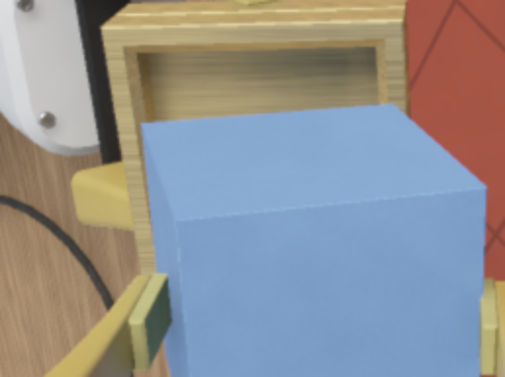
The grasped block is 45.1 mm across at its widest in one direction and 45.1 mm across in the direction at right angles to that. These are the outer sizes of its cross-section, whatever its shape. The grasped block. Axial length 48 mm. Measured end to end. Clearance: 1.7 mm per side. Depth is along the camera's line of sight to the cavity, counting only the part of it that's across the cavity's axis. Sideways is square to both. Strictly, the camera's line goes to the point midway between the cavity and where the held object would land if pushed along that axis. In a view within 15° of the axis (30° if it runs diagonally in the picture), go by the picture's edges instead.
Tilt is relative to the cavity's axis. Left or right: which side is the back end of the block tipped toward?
Right
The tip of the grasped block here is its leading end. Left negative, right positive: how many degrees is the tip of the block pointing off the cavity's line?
-17°
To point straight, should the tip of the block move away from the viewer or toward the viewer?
toward
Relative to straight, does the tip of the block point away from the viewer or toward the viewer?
away
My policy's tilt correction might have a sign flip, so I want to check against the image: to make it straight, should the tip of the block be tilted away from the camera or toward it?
The tip should be tilted toward the camera.
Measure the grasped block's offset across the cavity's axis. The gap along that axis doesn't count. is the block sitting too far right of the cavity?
yes
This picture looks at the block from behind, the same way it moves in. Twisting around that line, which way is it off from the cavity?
Clockwise.
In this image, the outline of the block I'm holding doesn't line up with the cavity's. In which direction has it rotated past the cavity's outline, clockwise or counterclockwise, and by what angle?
Clockwise, 3°.
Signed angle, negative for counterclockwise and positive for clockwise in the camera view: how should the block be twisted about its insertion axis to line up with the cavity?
-3°
